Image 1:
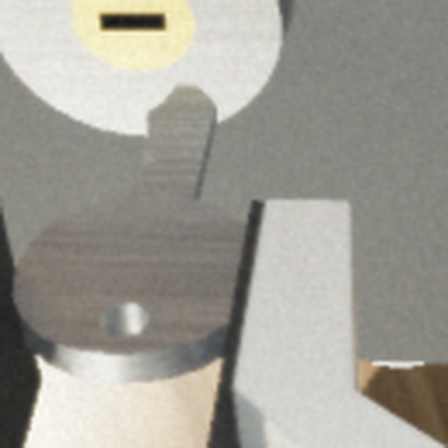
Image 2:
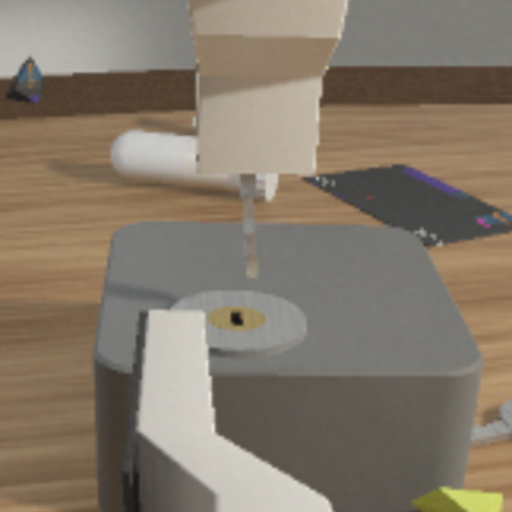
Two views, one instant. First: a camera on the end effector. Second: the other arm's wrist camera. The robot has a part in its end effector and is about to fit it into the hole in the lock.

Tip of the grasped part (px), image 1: (187, 93)
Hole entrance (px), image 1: (132, 21)
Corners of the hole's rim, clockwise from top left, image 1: (97, 10), (165, 11), (168, 31), (100, 30)
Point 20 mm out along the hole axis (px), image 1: (93, 150)
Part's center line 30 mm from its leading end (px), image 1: (136, 291)
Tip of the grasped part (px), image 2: (252, 275)
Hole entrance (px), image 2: (236, 318)
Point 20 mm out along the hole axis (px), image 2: (240, 231)
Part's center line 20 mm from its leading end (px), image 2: (247, 188)
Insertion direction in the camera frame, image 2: [-0.02, 0.90, 0.44]
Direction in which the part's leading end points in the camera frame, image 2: [0.07, 0.90, 0.42]
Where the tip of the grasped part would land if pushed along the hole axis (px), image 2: (250, 306)
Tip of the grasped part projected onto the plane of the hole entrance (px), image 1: (198, 48)

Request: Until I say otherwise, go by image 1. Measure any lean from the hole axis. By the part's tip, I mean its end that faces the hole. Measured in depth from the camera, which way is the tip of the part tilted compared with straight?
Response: Away from the camera

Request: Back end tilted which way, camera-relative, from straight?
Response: Toward the camera.

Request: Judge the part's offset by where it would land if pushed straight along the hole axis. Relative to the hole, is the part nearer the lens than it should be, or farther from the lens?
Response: Farther

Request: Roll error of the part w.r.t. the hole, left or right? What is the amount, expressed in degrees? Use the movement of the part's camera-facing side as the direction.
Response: 0.0°

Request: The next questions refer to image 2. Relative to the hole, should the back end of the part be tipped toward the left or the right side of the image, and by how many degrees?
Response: Toward the right side, 5.2 degrees

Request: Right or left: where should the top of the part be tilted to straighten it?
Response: right
